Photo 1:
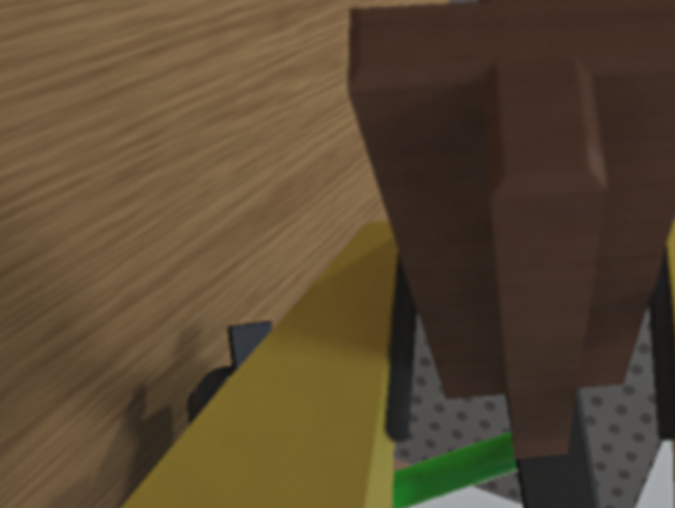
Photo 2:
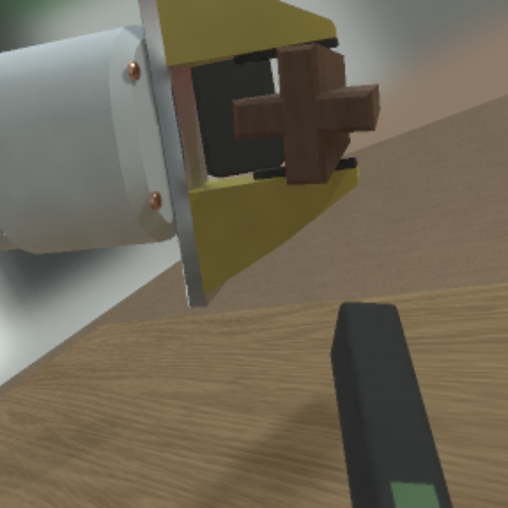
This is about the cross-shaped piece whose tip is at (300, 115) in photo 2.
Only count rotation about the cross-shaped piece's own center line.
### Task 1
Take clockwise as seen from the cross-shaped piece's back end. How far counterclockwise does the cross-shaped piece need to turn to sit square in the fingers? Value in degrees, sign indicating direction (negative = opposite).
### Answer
-5
